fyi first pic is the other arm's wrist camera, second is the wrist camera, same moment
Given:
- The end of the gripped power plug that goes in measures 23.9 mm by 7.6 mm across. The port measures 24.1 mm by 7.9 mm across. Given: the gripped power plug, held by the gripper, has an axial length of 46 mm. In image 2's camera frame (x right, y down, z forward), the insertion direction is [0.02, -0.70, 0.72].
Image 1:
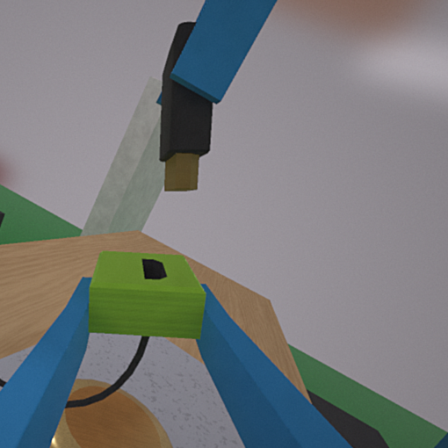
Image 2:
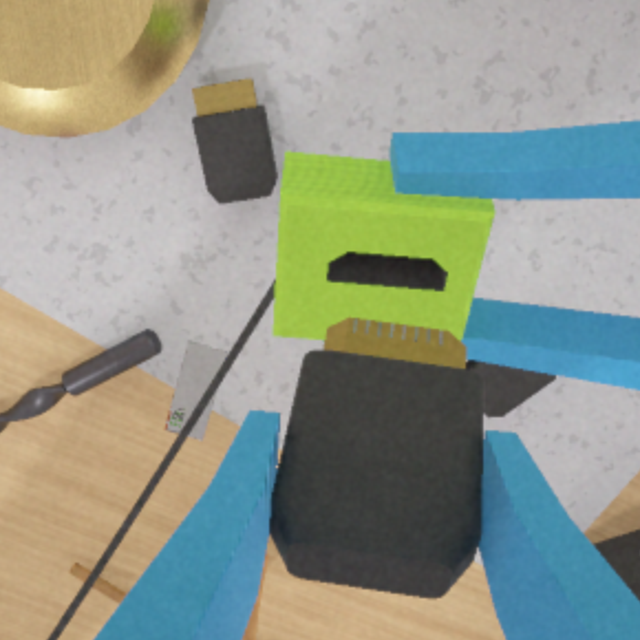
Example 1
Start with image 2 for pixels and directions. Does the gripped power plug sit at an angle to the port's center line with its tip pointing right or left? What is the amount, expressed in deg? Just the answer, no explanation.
Right, 7°

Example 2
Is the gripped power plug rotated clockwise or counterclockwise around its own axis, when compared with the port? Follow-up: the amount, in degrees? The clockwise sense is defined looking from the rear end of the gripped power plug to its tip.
Counterclockwise, 2°

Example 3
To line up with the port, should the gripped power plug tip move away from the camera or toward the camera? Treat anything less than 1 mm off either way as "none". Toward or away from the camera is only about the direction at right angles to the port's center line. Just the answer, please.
Away
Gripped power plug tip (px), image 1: (180, 190)
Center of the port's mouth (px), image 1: (153, 268)
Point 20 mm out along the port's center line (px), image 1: (158, 212)
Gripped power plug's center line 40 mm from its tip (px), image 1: (186, 60)
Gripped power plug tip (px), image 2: (396, 339)
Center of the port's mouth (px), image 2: (387, 271)
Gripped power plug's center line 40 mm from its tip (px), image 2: (372, 535)
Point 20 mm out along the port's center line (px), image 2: (390, 337)
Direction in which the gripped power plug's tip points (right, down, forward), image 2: [0.14, -0.71, 0.69]
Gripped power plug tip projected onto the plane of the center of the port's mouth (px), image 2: (391, 243)
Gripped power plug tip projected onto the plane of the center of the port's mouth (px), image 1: (172, 269)

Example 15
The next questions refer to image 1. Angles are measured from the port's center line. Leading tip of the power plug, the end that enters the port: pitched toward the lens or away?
Toward the lens

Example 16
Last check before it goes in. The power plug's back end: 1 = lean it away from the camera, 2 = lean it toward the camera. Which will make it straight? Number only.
2
